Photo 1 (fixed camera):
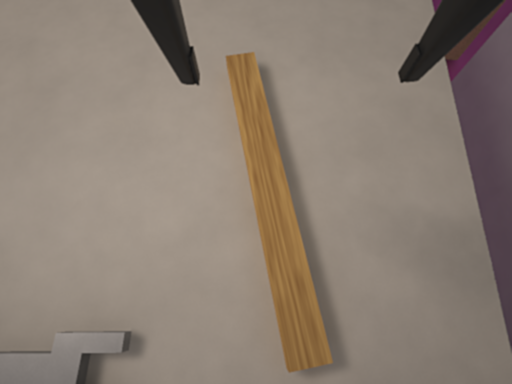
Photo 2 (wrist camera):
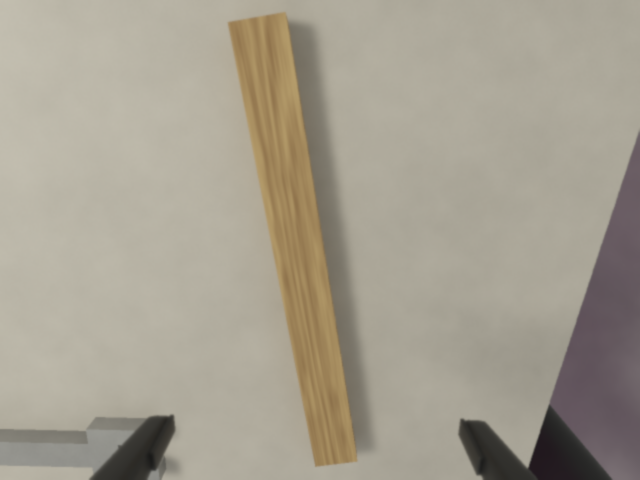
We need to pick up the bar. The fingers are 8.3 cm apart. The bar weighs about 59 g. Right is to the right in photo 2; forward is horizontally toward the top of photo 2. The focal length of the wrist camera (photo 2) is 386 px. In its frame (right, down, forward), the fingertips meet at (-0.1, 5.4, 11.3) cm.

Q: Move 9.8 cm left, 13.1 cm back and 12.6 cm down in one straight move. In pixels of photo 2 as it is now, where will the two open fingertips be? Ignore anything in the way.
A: (120, 448) and (238, 449)

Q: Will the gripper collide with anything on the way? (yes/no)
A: yes
